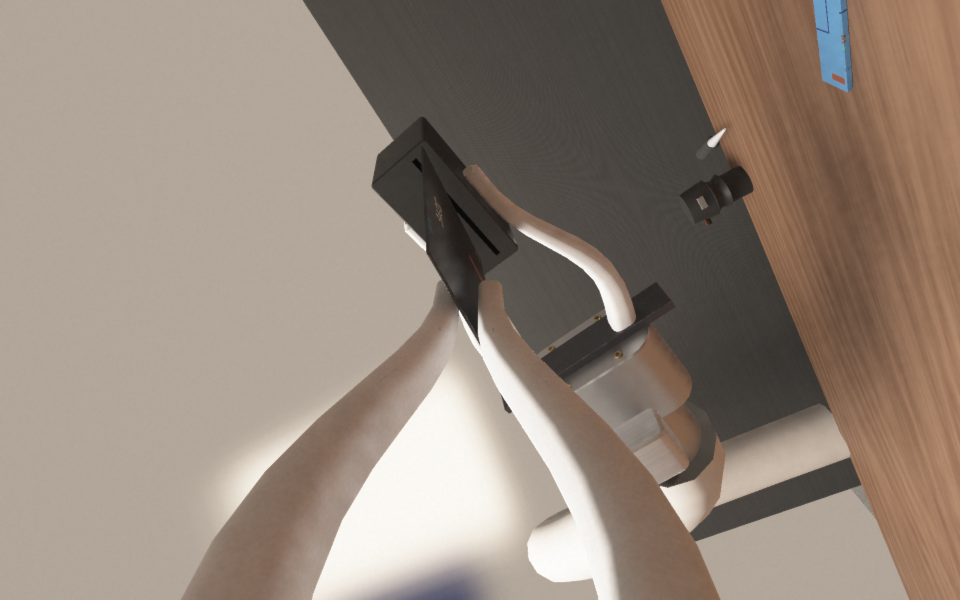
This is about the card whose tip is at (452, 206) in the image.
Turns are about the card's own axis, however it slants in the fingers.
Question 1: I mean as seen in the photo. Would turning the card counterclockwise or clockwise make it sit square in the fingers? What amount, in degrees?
clockwise, 25 degrees
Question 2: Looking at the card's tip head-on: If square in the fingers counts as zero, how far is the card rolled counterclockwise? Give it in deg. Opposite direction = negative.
-25
